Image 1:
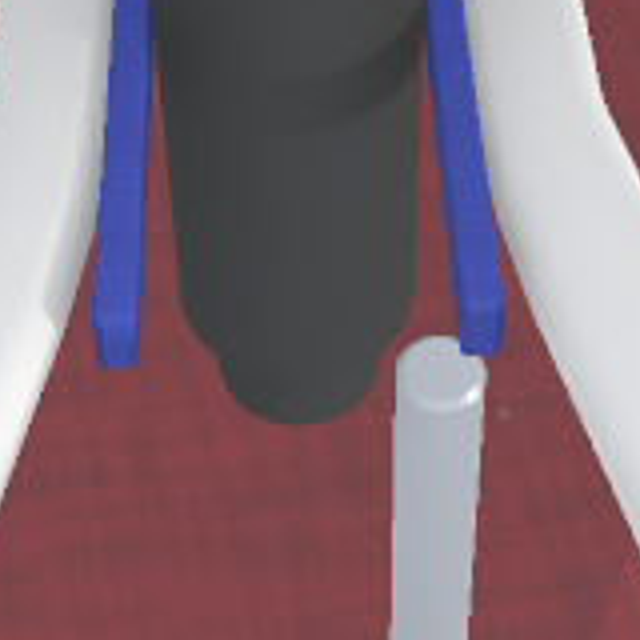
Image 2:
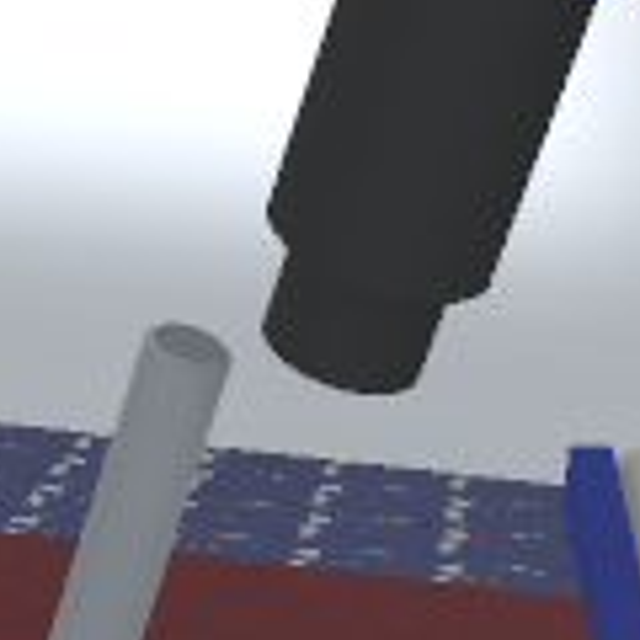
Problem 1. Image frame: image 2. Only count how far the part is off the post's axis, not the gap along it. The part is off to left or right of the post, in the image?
Right
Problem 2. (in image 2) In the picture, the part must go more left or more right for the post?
More left
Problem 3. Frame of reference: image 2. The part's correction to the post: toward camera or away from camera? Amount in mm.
Away from camera, 1 mm.
